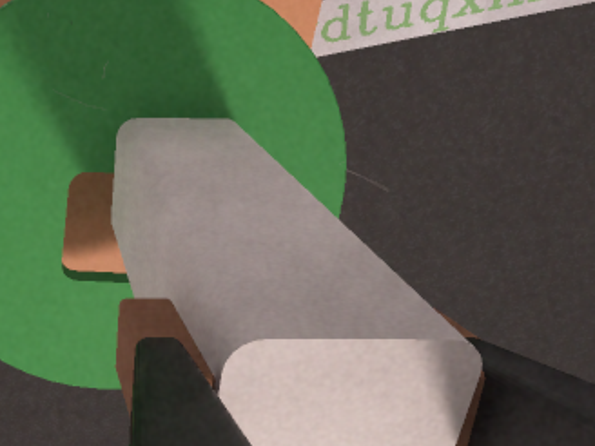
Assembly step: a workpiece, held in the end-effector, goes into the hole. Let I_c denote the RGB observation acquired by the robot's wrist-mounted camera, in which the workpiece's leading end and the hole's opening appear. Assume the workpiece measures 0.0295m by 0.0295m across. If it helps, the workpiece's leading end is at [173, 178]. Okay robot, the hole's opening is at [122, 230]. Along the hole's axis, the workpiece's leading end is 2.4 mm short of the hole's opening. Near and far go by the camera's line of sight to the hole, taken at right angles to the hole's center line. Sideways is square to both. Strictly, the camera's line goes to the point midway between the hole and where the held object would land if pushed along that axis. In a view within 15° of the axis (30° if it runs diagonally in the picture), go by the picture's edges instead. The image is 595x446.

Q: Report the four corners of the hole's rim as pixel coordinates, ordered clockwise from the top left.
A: [69, 170], [189, 177], [171, 285], [60, 279]
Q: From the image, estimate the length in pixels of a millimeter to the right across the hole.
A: 3.9
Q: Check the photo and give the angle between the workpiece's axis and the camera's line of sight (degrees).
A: 21°
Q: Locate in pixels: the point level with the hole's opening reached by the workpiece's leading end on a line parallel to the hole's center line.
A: [172, 176]
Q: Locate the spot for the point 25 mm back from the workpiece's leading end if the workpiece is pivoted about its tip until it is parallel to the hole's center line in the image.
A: [195, 214]
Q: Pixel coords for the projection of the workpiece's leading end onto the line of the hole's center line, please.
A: [123, 233]
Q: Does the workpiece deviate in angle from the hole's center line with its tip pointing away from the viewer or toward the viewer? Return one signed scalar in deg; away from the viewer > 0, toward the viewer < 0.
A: 0
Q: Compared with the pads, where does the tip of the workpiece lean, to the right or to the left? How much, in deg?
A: 0°
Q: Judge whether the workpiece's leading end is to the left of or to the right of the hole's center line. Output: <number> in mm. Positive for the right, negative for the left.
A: +17
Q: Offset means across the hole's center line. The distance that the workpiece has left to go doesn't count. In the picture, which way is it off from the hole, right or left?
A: right
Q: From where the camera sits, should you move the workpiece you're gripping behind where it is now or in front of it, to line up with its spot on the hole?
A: Behind
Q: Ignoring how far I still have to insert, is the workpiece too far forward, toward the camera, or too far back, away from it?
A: It's too far forward.
